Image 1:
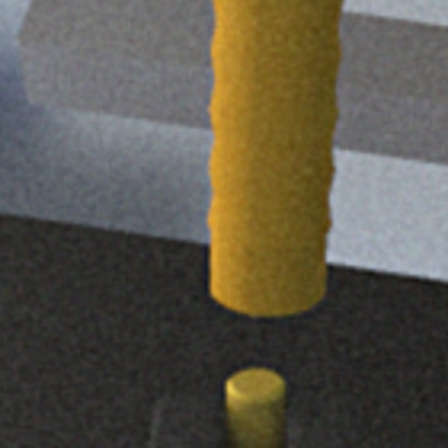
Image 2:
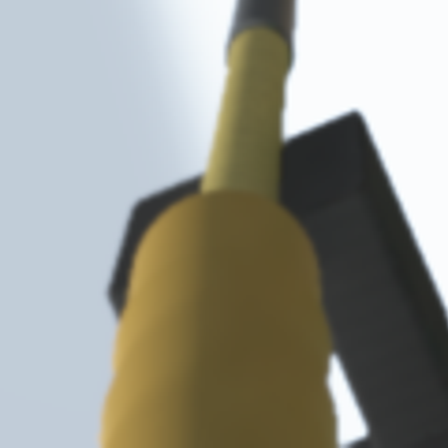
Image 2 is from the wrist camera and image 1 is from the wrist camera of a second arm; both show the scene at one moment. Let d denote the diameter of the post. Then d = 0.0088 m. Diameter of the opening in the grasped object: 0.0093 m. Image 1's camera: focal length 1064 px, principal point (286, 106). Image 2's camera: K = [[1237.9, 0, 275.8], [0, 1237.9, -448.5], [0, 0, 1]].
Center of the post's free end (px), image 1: (256, 382)
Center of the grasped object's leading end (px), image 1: (267, 288)
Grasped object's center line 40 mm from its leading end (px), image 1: (277, 25)
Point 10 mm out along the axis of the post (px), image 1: (255, 320)
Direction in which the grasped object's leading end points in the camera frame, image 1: [-0.04, 0.95, 0.31]
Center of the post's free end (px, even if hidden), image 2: (233, 249)
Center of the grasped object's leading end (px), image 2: (225, 280)
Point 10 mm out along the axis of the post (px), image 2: (226, 306)
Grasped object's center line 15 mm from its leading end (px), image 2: (221, 393)
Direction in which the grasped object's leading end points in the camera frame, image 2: [-0.02, 0.00, 1.00]
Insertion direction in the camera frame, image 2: [0.04, 0.03, 1.00]
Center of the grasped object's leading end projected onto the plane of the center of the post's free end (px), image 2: (235, 208)
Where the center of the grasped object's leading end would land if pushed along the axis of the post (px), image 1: (268, 369)
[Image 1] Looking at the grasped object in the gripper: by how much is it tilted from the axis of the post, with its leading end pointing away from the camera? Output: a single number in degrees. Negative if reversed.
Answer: 3
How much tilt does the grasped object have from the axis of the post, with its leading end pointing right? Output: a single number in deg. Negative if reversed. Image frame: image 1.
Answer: -2
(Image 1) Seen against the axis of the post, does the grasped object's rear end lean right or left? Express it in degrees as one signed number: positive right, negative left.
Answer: 2
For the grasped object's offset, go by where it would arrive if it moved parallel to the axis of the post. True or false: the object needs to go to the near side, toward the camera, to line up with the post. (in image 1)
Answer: True
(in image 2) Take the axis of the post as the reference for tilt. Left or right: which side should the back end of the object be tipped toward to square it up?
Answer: Left
